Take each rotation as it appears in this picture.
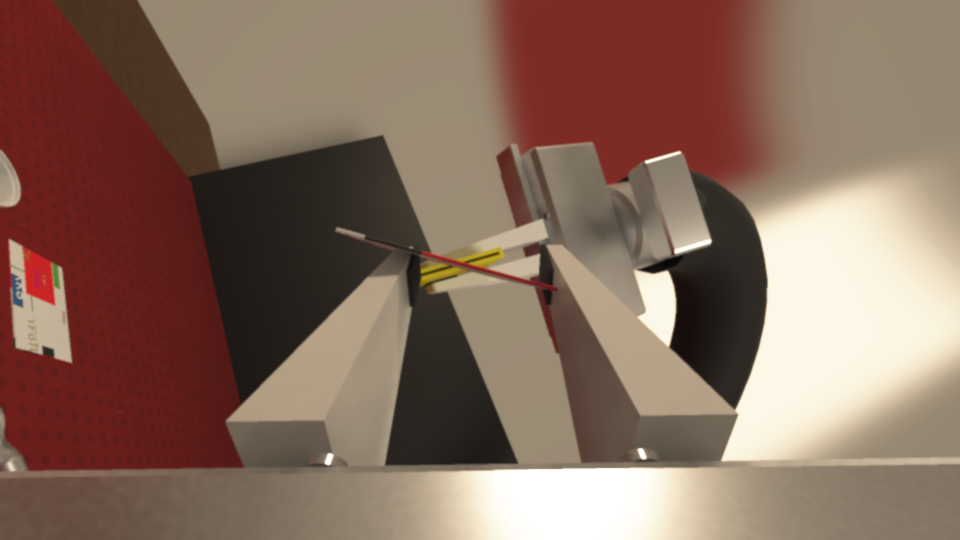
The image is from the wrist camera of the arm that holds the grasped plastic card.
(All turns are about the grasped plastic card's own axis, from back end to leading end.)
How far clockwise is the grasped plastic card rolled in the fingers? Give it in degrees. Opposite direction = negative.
16
